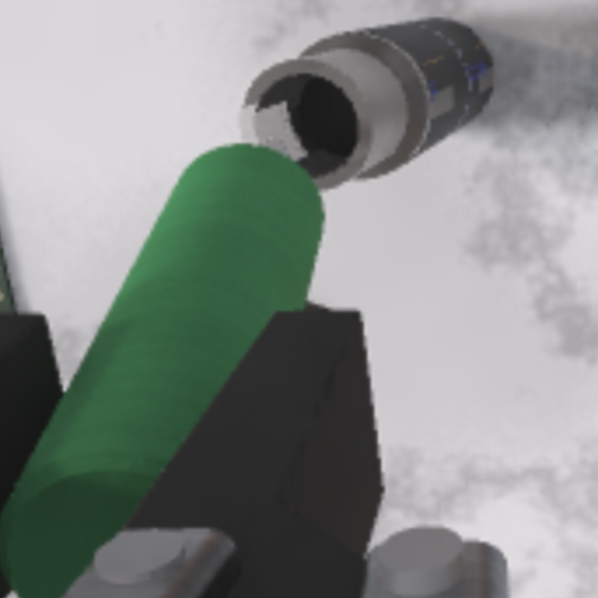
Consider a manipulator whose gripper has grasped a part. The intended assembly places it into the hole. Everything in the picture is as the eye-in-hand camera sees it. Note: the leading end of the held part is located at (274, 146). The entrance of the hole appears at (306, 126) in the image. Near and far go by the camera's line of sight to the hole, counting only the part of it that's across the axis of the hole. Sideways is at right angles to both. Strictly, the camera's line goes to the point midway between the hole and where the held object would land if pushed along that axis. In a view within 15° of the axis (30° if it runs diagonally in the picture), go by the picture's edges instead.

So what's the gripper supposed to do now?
Tilt the part's rear end 14° up in the image and 4° farther from the camera, pivoting on its leading end. Shift the part 1.4 mm closer to the camera. Then guide it straight in.
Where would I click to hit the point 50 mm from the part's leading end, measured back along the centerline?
(214, 306)
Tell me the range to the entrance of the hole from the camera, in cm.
20.6 cm
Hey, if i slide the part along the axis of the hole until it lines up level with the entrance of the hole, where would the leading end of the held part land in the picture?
(300, 136)
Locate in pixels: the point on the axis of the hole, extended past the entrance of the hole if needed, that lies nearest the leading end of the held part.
(280, 136)
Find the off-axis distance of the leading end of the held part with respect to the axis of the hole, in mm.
1.7 mm
